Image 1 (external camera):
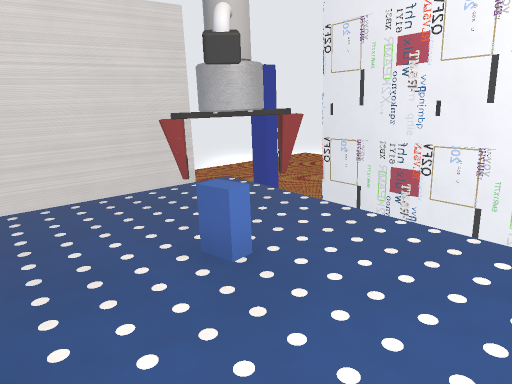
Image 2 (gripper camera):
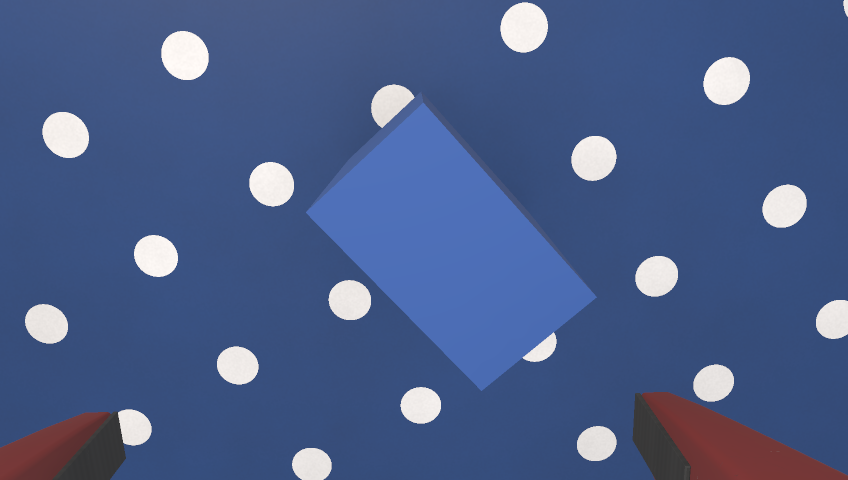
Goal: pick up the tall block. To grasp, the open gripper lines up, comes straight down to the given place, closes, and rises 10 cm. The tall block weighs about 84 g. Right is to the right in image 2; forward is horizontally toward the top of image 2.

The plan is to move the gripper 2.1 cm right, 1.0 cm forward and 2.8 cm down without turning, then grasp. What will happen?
It slips out as the fingers close.
